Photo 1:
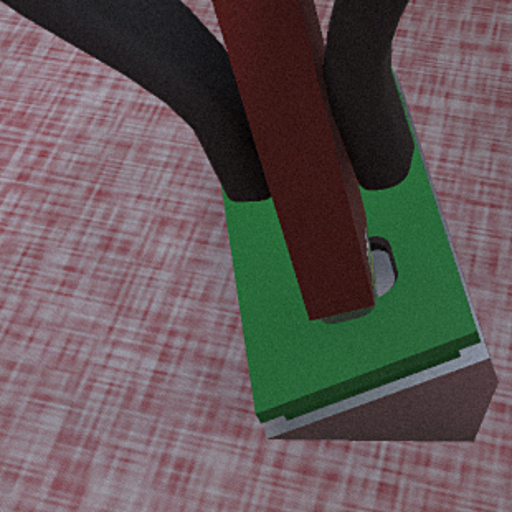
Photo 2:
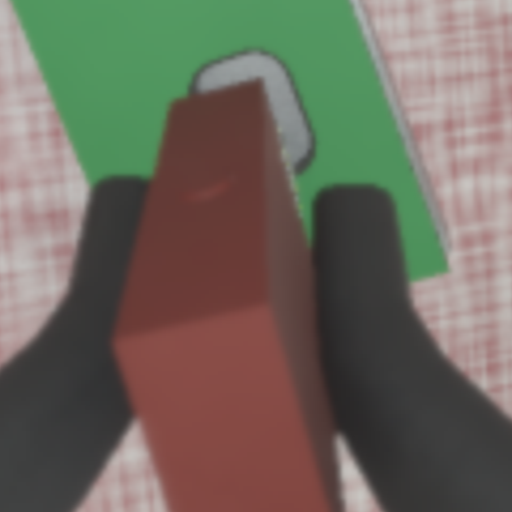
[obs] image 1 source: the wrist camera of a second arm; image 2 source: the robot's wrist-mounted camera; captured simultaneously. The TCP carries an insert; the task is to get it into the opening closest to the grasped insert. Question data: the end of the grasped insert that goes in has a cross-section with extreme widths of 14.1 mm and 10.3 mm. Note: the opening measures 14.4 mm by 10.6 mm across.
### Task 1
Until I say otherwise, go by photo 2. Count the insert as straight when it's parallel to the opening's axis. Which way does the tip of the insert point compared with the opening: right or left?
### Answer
Left

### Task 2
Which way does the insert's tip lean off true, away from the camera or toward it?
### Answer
Away

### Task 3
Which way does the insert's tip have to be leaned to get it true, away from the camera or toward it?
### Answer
Toward

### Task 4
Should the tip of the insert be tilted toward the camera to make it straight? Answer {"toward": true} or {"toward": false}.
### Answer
{"toward": true}

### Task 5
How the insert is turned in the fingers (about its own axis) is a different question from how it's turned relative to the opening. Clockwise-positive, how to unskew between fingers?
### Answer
+17°

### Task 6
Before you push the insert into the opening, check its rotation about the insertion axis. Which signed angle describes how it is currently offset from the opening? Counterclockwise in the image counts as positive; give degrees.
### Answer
-5°

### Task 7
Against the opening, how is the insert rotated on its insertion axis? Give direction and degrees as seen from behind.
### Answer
Clockwise 5°

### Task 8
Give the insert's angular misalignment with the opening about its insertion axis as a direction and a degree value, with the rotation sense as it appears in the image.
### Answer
clockwise 5 deg

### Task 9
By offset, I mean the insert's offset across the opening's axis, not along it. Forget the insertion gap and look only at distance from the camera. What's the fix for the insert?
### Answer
Move it toward the camera.

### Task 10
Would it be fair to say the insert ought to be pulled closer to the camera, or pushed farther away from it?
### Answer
pulled
